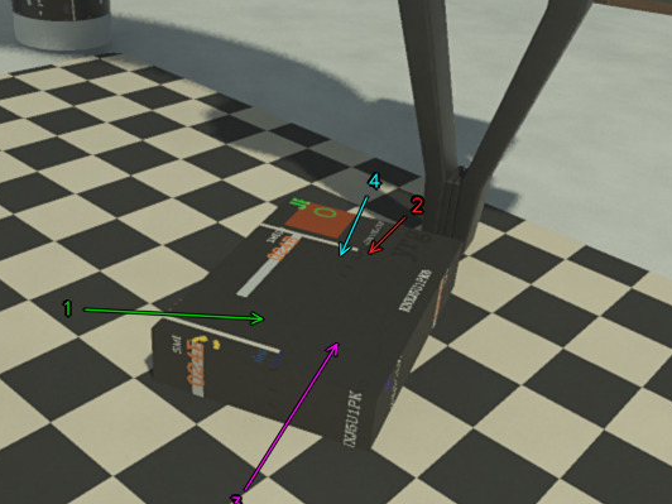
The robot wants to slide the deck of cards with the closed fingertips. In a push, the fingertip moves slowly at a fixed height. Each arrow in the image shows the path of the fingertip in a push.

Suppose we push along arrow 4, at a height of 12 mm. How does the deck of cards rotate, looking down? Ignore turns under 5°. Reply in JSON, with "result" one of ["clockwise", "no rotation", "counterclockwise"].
{"result": "no rotation"}

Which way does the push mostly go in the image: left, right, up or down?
down

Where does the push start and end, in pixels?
From (366, 197) to (341, 254)
